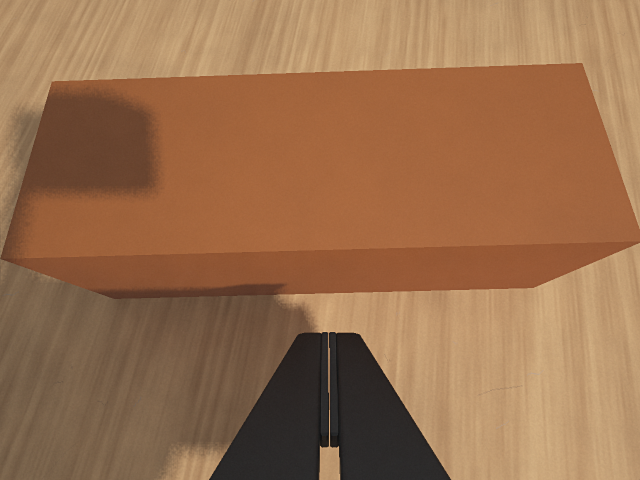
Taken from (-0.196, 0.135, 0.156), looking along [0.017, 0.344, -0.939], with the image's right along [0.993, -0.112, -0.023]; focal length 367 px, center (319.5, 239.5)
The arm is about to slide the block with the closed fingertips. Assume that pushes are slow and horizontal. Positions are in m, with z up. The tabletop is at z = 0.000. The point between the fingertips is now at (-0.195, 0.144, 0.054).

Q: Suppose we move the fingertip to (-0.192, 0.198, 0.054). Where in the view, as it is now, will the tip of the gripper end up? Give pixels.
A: (320, 164)

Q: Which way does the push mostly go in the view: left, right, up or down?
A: up

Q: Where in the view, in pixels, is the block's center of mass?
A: (318, 195)

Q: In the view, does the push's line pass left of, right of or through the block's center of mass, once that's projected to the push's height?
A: Through it

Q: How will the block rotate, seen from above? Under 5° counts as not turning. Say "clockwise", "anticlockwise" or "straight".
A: straight

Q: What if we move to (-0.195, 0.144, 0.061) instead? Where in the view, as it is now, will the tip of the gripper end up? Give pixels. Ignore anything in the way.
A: (328, 334)

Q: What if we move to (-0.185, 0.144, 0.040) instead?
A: (363, 337)

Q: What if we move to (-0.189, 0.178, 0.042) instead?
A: (334, 234)

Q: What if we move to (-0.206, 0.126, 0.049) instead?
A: (298, 415)

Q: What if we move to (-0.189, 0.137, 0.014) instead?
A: (349, 364)

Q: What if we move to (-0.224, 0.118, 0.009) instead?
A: (259, 431)
